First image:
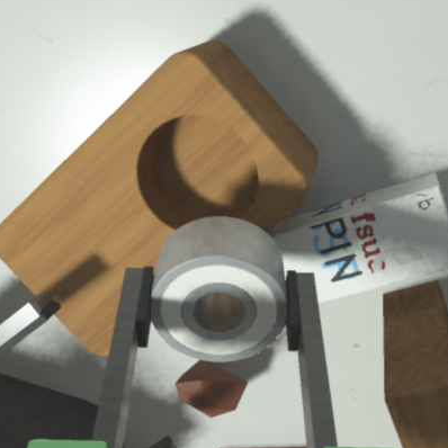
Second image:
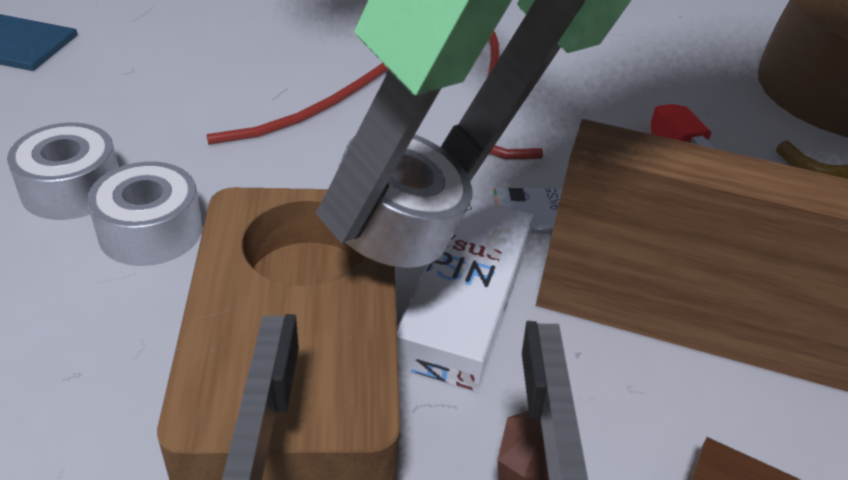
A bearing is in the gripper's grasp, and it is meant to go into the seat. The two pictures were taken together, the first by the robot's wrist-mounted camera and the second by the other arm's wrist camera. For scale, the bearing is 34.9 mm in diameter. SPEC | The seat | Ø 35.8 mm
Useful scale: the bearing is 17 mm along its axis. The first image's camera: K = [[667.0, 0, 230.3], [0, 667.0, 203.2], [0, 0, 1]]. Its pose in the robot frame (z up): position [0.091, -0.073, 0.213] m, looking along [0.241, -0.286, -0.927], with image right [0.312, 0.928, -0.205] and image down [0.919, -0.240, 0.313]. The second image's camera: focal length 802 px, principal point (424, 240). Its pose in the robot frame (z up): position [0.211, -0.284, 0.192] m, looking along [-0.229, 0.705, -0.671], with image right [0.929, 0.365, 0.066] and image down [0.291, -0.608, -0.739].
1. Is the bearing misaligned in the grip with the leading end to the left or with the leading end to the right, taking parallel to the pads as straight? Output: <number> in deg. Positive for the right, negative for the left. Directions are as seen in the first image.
0
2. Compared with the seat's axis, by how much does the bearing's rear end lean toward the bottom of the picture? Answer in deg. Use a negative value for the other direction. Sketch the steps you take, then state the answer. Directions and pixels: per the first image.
Leading end at (220, 270)
10 mm back along its center line: (219, 293)
If it were straight, that would be at (211, 285)
The difference has a component of 7.9 px toward the bottom of the picture
At about 3.49 px/mm, that's 7.9 / 3.49 = 2.3 mm
Its rear end leans asin(2.3 / 10) = 13° that way, so its leading end points toward the top of the picture
Answer: 13
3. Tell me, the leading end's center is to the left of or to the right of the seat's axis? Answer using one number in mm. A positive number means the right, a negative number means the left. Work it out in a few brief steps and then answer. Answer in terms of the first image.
Leading end at (220, 270), seat at (196, 177)
Gap along the axis ≈ 14.6 mm
Pushed straight in, it lands at (231, 249)
Its miss has a component of 34.1 px to the right
Scale that way ≈ 3.37 px/mm
Offset = 34.1 / 3.37 = 10.1 mm
Answer: 10.1
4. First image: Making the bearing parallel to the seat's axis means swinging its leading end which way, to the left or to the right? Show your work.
Leading end at (220, 270)
10 mm back along its center line: (219, 293)
If it were straight, that would be at (211, 285)
The difference has a component of 7.4 px to the right
At about 3.77 px/mm, that's 7.4 / 3.77 = 2.0 mm
Its rear end leans asin(2.0 / 10) = 12° that way, so its leading end points to the left
Answer: Right
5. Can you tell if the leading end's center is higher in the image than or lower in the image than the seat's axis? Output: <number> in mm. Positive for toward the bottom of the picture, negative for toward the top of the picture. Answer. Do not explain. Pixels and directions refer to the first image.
21.5
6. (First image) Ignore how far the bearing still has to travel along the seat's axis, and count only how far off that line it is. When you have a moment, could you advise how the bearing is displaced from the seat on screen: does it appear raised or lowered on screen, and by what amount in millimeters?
Lowered, 21.5 mm
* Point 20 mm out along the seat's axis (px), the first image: (176, 198)
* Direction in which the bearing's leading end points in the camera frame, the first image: [0.00, -0.53, 0.85]
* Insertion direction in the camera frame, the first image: [0.20, -0.31, 0.93]
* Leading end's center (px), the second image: (387, 219)
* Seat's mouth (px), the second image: (306, 240)
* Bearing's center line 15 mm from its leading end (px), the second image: (407, 178)
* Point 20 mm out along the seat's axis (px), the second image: (303, 185)
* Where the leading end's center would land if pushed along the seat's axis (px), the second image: (386, 258)
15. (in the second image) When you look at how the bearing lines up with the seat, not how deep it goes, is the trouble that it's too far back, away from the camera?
No
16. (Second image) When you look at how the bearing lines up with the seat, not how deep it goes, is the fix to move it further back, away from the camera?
Yes
